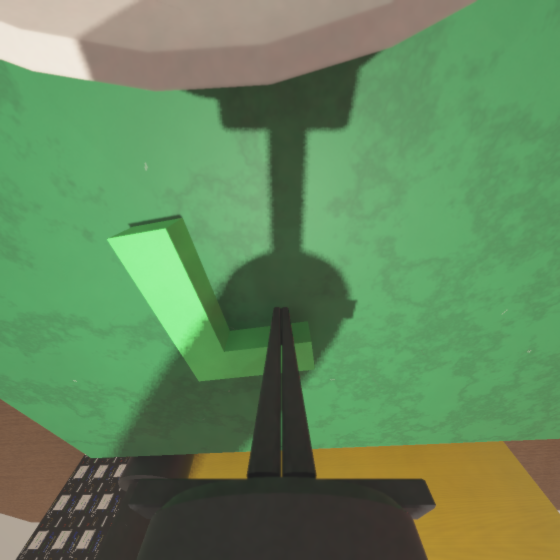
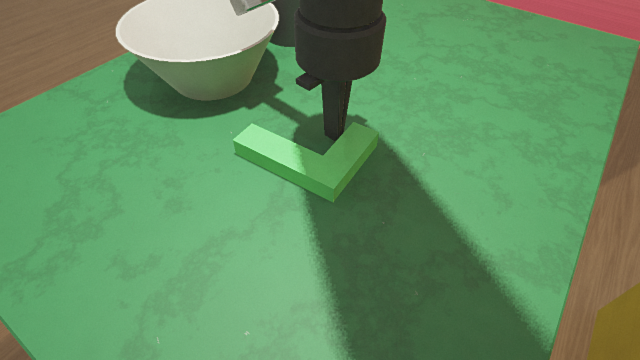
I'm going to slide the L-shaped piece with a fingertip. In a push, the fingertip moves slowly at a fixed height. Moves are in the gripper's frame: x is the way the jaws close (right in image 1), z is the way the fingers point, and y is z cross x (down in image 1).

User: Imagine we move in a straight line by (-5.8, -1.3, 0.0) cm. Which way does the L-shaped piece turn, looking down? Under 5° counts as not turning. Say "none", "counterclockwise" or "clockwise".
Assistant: counterclockwise

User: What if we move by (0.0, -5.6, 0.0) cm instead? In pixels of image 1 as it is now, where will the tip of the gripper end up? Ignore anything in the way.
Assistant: (280, 234)

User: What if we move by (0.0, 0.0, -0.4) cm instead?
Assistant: (281, 319)

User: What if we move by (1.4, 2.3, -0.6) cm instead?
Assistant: (301, 347)

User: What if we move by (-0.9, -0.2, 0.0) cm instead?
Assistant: (267, 314)
